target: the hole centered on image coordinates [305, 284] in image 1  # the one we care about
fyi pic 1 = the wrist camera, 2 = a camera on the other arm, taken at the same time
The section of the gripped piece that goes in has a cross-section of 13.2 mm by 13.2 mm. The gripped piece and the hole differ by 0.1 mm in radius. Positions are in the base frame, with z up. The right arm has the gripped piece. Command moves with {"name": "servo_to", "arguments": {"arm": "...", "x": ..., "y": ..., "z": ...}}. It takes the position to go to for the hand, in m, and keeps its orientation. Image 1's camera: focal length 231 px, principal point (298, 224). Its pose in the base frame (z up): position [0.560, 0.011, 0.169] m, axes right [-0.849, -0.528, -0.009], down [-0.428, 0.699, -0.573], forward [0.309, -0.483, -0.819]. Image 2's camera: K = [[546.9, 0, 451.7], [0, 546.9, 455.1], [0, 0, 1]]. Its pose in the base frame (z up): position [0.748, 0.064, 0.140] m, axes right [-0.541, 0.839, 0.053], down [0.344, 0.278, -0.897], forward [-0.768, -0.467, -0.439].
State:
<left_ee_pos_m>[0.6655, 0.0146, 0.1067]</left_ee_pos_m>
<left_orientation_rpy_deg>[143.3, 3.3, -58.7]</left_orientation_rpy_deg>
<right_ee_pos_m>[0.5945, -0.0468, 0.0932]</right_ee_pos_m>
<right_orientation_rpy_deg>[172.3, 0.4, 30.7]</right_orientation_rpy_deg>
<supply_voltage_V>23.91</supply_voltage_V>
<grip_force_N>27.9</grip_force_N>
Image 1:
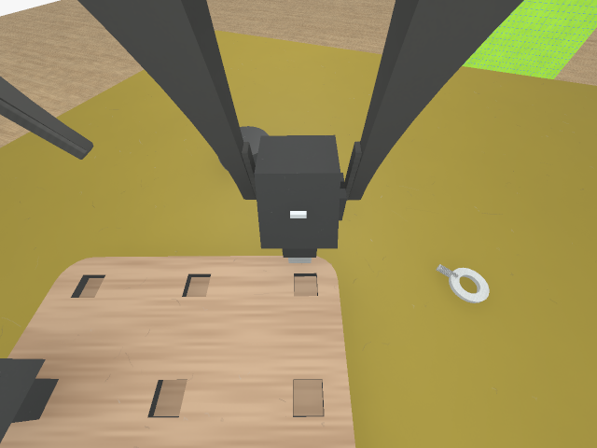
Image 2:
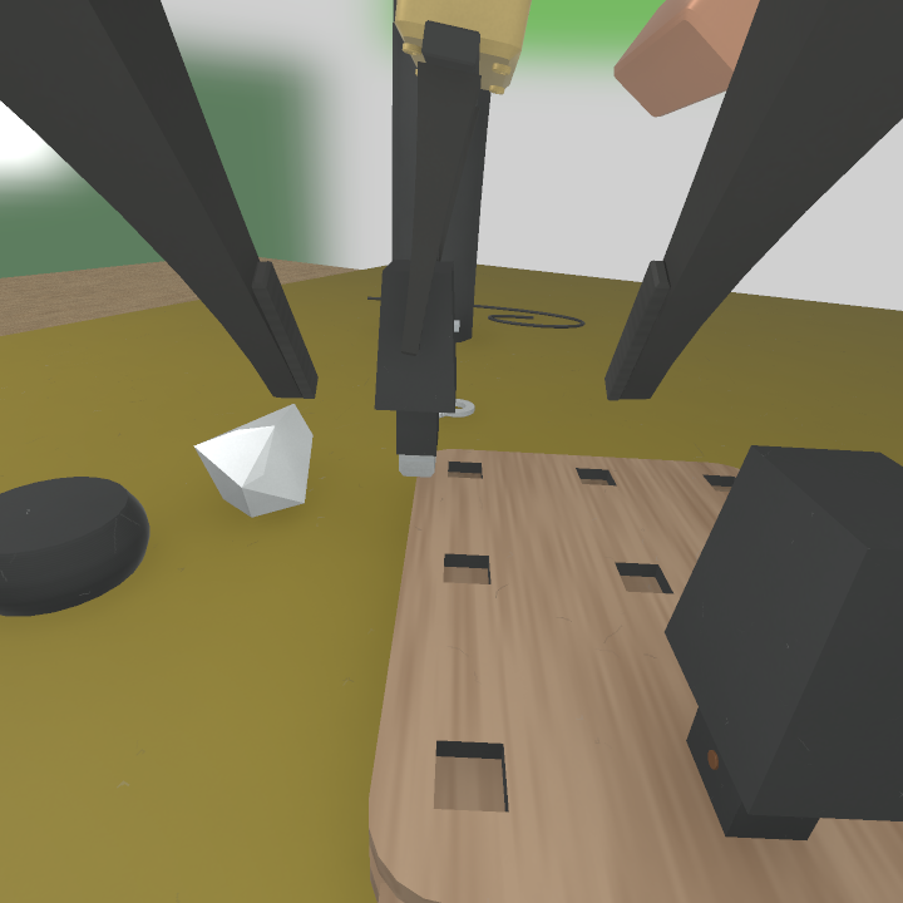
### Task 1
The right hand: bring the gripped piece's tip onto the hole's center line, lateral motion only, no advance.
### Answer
{"name": "servo_to", "arguments": {"arm": "right", "x": 0.5822, "y": -0.0330, "z": 0.0932}}
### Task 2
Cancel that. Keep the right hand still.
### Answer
{"name": "servo_to", "arguments": {"arm": "right", "x": 0.5945, "y": -0.0468, "z": 0.0932}}
